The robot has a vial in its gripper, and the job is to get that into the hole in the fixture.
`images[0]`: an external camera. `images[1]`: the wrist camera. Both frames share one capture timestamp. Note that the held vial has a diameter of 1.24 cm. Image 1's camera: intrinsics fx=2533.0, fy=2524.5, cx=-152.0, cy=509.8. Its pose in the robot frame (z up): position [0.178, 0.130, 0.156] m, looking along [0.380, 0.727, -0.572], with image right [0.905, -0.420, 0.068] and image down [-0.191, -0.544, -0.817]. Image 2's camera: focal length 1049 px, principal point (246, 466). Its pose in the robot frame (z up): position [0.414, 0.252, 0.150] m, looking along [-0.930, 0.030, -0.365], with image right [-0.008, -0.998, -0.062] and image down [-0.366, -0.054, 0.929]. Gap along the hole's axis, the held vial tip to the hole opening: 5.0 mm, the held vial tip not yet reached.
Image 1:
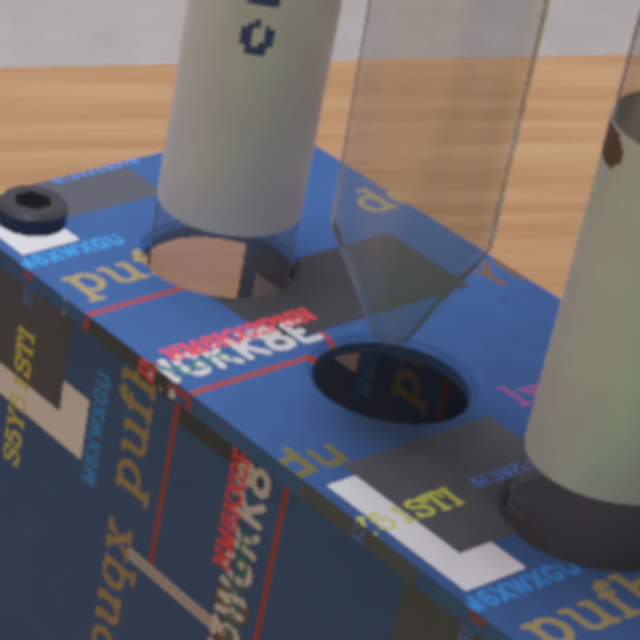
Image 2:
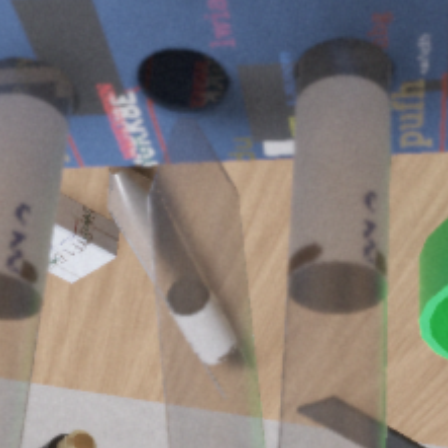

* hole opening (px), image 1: (392, 377)
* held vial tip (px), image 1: (391, 332)
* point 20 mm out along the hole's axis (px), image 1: (441, 159)
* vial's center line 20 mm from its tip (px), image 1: (430, 136)
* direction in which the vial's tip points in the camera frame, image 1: [0.01, 0.68, 0.73]
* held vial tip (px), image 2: (185, 123)
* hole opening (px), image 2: (183, 85)
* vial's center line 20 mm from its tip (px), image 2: (198, 259)
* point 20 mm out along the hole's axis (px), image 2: (170, 207)
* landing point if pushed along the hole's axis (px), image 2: (188, 94)
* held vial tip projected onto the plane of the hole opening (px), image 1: (379, 385)

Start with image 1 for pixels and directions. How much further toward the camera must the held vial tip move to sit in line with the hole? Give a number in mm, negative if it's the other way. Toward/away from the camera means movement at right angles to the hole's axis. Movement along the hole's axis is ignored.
-1.6

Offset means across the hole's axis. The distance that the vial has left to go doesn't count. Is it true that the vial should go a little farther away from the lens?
Yes

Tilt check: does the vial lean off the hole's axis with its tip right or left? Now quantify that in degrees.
right, 1°

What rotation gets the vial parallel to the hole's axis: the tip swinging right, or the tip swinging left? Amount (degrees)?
left, 1°

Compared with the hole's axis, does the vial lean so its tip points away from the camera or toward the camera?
away

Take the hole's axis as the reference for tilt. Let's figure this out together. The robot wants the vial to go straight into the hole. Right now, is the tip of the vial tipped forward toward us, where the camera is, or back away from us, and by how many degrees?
Back away from us, 13 degrees.
